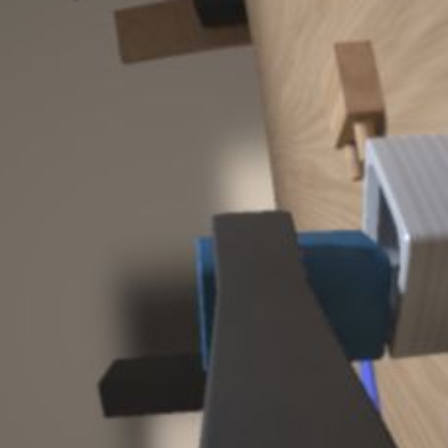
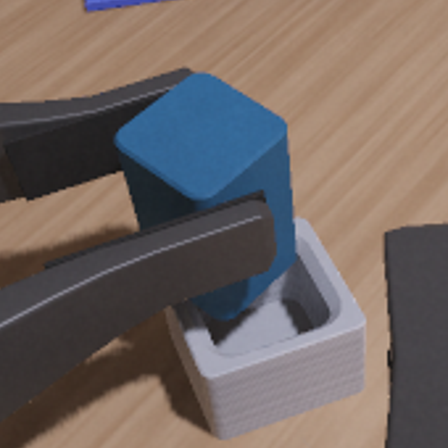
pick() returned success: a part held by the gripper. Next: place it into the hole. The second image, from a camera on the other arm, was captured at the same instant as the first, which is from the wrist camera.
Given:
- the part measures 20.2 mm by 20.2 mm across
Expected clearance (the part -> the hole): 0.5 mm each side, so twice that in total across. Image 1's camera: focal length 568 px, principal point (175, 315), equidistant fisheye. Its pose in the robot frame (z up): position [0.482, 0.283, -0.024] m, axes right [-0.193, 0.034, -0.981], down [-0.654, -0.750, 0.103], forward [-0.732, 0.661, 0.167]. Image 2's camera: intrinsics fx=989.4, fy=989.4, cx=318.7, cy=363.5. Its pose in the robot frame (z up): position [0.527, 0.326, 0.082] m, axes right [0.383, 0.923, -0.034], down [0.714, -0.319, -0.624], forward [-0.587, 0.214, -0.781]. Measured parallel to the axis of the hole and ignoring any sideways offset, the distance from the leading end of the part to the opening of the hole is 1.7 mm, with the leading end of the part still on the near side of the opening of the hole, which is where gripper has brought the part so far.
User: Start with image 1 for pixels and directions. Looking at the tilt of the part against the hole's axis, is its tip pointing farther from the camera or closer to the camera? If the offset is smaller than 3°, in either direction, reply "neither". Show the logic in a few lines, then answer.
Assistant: If it were straight, the part would be seen about 80° from end-on
It's seen about 73° from end-on
Its tail end leans 80 - 73 = 7° closer to the camera, so its tip points farther from the camera
Answer: Farther
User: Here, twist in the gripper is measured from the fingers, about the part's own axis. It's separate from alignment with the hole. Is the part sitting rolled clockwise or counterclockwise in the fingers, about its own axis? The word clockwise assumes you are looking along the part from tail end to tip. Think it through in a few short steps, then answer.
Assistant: Across its tip, its midline runs from (369, 339) to (374, 242)
Square in the fingers, that would run from (364, 326) to (381, 253)
So it's rolled about 26° counterclockwise
Answer: Counterclockwise
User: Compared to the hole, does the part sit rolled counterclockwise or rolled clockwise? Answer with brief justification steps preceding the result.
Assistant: Across its tip, its midline runs from (369, 339) to (374, 242)
Matched to the hole, that would run from (364, 326) to (381, 253)
So it's rolled about 26° counterclockwise
Answer: Counterclockwise
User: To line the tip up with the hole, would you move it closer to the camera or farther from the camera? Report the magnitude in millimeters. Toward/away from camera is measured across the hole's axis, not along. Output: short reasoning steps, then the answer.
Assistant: Image 1: tip at (372, 292), hole at (380, 248)
Image 2: tip at (224, 261), hole at (257, 291)
Let g be the gap along the axis, d the offset away from image 1's camera, and s the offset downward in image 1
s ≈ 7.7 mm
In image 1 it looks 2.2 mm out along the axis: 0.98 g + 0.2 d - 0.01 s = 2.2
In image 2 it looks 5.9 mm out along the axis: 0.68 g + 0.64 d + 0.36 s = 5.9
Solving: g = 1.7 mm, d = 3.1 mm
Answer: Closer, 3.1 mm
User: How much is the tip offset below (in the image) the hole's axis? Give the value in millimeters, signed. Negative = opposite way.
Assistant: +7.7
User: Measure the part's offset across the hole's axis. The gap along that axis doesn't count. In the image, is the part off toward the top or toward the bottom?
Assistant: Bottom
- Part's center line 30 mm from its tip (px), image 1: (211, 301)
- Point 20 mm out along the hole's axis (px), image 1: (270, 260)
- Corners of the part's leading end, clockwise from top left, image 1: (360, 229), (392, 257), (384, 362), (356, 320)
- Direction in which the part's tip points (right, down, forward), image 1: [1.00, -0.06, -0.05]
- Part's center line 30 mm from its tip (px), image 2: (202, 139)
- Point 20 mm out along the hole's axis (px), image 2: (246, 204)
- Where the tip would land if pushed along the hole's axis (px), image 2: (225, 268)
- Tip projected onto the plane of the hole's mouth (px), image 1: (381, 291)
